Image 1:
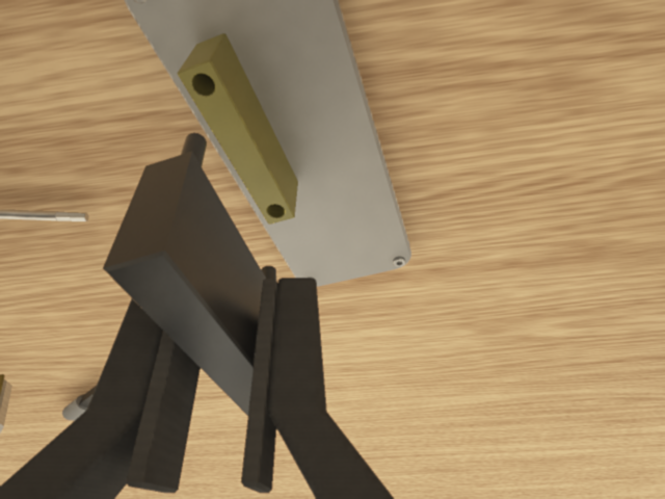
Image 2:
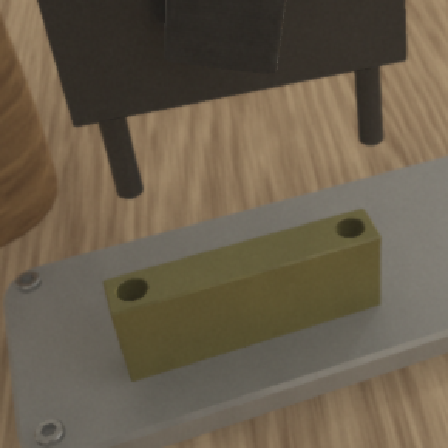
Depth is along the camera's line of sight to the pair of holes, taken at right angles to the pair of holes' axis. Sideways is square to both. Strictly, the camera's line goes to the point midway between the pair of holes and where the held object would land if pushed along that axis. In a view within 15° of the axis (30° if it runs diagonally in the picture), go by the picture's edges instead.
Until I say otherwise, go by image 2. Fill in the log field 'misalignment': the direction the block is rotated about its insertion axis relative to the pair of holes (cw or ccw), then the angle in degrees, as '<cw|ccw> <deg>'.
cw 4
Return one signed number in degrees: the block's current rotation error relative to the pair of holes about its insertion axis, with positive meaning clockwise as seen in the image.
4
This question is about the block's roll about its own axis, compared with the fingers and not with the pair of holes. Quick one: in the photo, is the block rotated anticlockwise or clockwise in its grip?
It's rotated anticlockwise in its grip.
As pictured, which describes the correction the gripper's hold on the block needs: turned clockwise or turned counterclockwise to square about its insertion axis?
It needs to be turned clockwise.
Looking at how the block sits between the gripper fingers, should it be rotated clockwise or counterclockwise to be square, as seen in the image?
Clockwise
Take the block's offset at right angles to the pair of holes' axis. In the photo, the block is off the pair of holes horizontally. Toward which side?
The right side
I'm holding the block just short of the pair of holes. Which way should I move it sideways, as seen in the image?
Left.
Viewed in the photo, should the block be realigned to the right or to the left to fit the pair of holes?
Left
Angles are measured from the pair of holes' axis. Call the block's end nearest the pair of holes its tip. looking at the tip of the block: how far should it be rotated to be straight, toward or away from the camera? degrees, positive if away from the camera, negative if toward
+7°
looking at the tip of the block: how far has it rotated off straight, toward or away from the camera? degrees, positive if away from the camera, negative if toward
-7°
